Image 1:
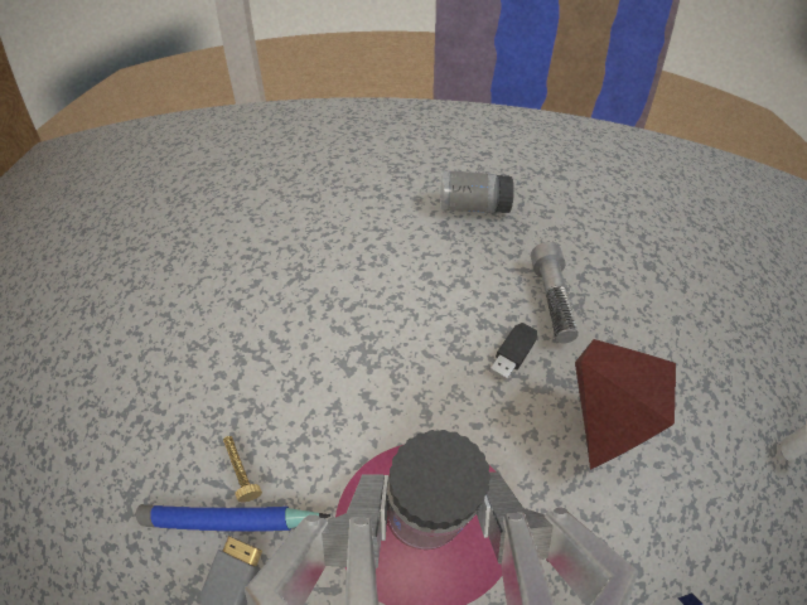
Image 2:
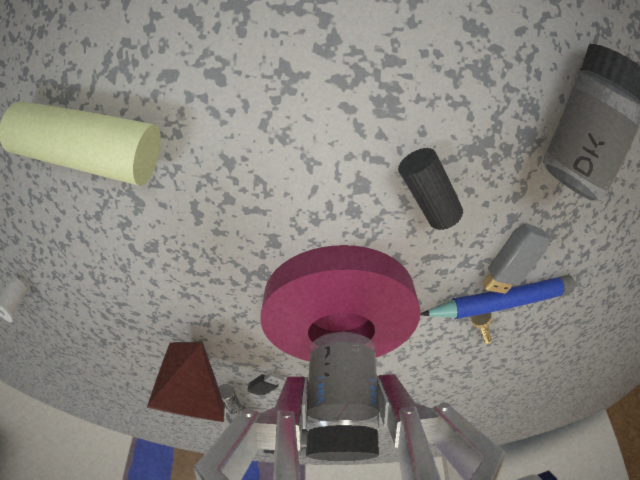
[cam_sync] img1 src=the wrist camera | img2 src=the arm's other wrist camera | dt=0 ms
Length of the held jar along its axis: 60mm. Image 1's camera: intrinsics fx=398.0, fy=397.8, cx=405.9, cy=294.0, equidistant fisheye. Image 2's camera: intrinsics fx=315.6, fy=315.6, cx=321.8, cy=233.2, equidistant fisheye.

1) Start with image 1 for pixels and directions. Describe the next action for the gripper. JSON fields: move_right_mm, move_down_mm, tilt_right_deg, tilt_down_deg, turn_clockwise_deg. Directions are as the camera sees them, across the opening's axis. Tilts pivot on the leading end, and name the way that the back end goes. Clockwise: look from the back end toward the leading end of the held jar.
{"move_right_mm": 0.0, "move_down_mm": -2.3, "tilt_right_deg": -2, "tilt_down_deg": 3, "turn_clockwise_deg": 0}
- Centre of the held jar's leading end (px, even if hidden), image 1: (426, 513)
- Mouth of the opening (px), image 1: (425, 512)
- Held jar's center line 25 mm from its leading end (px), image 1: (431, 500)
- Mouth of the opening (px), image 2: (341, 333)
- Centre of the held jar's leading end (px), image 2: (342, 345)
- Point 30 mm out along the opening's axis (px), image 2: (343, 381)
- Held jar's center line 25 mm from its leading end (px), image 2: (342, 388)
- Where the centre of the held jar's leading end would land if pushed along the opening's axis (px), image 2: (341, 331)
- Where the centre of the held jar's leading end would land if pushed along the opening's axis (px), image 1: (425, 516)
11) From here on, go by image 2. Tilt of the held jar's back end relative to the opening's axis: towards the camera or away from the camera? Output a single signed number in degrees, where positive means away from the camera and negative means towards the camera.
3
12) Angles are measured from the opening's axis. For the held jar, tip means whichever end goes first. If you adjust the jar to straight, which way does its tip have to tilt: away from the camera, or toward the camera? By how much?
Away from the camera, 3 degrees
